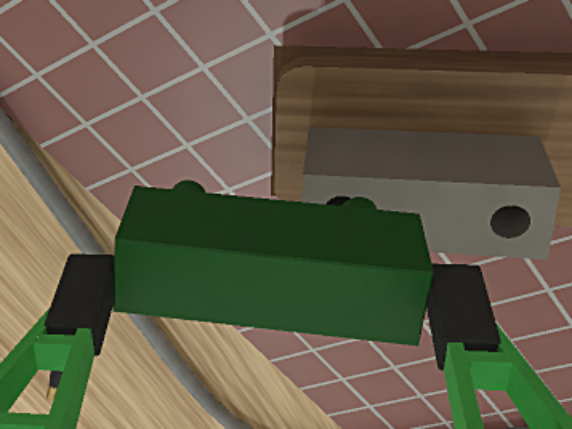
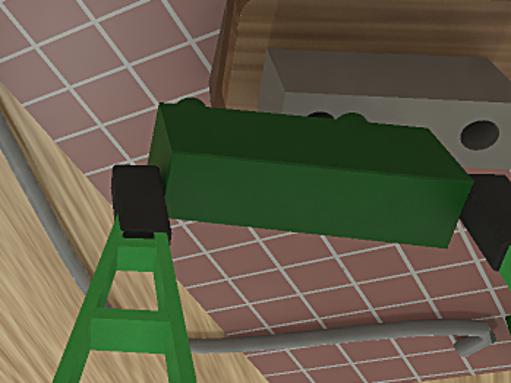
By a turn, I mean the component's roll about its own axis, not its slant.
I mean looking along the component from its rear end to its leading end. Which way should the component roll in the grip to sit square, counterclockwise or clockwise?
Counterclockwise
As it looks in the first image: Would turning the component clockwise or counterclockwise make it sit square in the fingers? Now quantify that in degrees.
5° counterclockwise
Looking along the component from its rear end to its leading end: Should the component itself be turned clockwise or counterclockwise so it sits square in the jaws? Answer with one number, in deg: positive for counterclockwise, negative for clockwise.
+5
